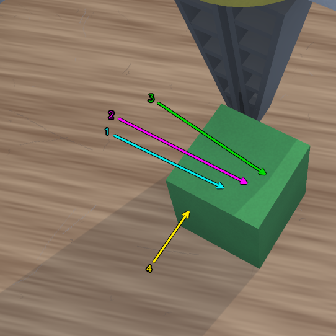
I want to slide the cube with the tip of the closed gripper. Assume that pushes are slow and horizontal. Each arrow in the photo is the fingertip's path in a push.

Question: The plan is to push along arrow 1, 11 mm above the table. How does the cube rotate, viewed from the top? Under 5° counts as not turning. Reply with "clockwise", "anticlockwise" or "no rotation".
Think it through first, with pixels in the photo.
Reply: The push goes from (114, 135) to (222, 187).
In the photo, it goes mostly right.
The center of mass is at (240, 187). Projected to the push's height, it's at (241, 196).
The push's line passes through the center of mass.
Pushing right, through the center of mass, slides it with almost no turn.
Answer: no rotation
